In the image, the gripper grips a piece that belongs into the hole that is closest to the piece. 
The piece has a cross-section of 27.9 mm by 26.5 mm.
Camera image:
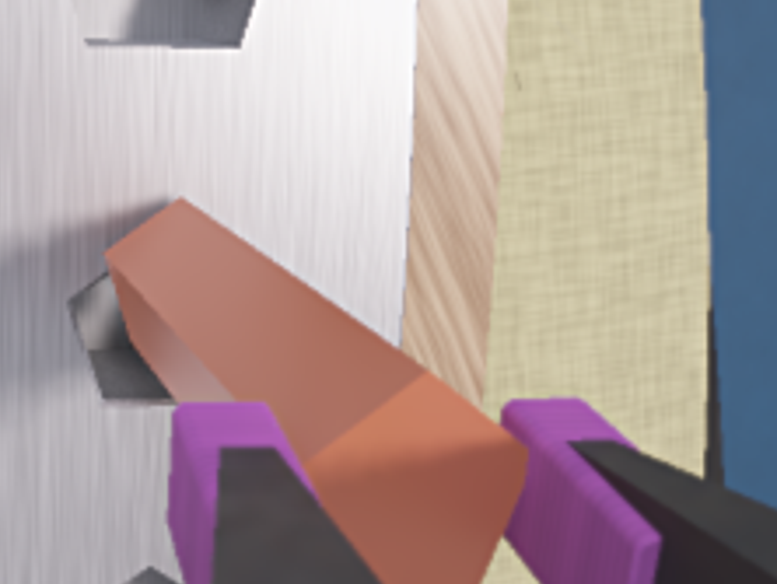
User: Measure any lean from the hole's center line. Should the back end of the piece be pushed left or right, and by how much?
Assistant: Left, 2.2°

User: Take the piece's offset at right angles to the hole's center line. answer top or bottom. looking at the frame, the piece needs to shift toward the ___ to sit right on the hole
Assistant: bottom

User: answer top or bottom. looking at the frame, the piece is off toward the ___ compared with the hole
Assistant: top

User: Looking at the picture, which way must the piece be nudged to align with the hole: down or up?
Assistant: Down

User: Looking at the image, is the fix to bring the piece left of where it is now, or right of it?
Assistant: The fix is to bring it left.

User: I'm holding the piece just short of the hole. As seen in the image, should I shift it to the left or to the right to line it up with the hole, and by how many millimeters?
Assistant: To the left, 2.9 mm

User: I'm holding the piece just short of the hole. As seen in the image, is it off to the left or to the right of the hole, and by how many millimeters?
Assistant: To the right, 2.9 mm
